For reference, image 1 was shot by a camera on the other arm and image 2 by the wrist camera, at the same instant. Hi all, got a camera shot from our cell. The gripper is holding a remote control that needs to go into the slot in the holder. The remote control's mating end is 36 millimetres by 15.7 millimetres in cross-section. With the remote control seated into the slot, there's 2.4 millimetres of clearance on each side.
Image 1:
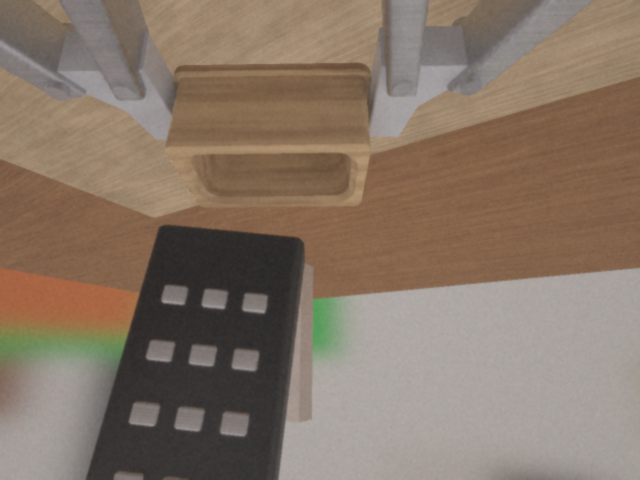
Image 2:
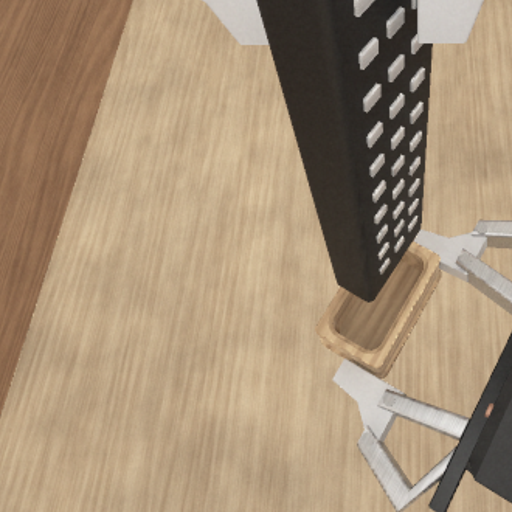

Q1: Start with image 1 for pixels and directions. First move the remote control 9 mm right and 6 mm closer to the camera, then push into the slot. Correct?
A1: No. Swing the remote control's back end 6 deg right and 4 deg closer to the camera, pivoting on its tip. Then make that move, and slide it straight in.
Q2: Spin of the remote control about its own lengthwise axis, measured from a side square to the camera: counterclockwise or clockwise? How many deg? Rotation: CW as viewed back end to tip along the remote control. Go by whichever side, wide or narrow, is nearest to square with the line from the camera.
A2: Counterclockwise, 15 deg
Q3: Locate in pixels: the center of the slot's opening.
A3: (274, 181)
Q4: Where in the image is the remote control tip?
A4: (236, 240)
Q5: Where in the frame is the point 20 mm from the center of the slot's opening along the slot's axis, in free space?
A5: (270, 250)
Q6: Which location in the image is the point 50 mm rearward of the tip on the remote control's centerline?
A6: (192, 462)
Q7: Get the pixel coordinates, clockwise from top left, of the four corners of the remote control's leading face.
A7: (161, 223), (300, 237), (302, 256), (181, 244)
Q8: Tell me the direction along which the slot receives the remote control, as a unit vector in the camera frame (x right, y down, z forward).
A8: [-0.01, -0.91, 0.41]
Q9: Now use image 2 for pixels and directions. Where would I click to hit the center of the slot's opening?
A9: (379, 292)
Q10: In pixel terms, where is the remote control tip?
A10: (380, 253)
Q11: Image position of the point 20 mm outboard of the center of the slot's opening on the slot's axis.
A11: (376, 279)
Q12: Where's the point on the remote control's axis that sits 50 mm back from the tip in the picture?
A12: (373, 181)
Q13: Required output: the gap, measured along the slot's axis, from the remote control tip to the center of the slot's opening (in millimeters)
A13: 15 mm
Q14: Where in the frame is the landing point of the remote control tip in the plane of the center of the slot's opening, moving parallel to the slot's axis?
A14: (382, 265)
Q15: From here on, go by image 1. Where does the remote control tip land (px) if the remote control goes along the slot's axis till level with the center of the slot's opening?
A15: (241, 190)
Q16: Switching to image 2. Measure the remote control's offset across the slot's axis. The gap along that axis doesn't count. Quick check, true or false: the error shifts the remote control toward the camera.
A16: False
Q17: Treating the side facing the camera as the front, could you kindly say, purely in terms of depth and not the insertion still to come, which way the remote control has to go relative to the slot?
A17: Toward the front
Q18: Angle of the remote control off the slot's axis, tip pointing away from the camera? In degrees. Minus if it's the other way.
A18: -6
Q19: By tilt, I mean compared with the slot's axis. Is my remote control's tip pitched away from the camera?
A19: No.
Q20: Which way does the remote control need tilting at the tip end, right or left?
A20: Right
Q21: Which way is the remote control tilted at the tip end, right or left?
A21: Left
